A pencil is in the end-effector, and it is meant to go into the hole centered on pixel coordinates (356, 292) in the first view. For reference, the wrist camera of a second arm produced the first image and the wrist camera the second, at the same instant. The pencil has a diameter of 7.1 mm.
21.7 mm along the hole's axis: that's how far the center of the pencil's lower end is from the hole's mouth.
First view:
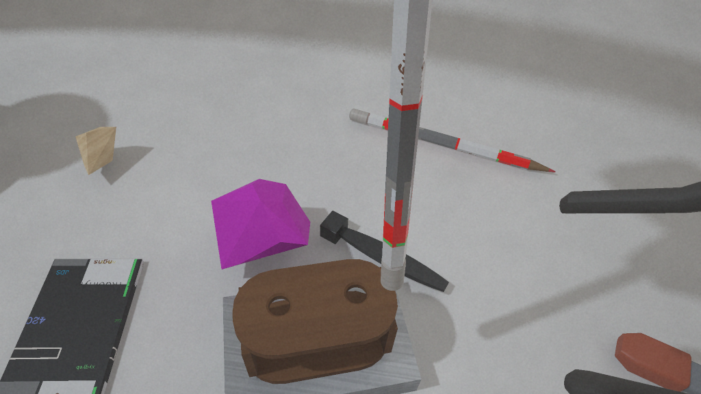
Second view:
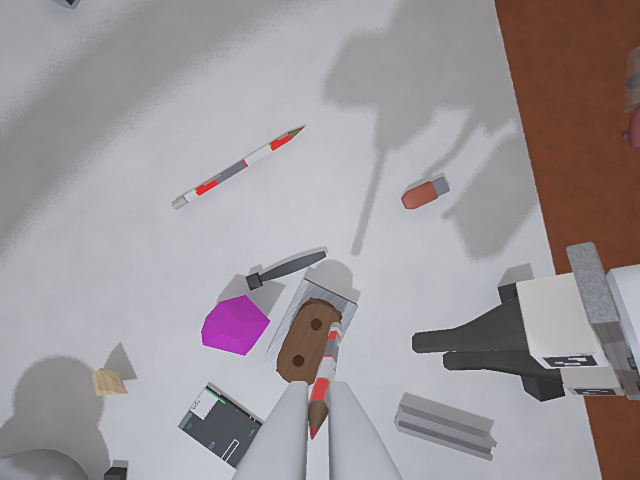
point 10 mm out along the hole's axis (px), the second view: (316, 327)
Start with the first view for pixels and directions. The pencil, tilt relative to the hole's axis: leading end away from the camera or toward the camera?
toward
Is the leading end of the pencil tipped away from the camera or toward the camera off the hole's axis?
toward
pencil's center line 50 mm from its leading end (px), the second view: (330, 351)
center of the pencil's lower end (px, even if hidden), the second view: (336, 327)
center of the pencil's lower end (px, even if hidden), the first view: (392, 282)
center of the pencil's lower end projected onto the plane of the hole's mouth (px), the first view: (385, 314)
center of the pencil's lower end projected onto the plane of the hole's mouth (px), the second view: (334, 320)
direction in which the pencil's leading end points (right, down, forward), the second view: [0.10, 0.03, 0.99]
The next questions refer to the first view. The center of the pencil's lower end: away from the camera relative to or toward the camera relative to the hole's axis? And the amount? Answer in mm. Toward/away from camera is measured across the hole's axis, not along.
toward, 6 mm
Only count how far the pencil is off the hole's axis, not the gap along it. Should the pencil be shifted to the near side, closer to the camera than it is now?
No
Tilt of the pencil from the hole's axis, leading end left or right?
right
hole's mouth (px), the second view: (316, 324)
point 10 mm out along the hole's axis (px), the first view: (358, 278)
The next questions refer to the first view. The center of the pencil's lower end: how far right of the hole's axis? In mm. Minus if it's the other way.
+11
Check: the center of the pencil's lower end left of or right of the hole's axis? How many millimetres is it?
right, 11 mm
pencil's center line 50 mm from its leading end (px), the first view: (401, 160)
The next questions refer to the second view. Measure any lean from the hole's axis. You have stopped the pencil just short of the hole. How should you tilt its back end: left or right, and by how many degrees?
Right, 6°
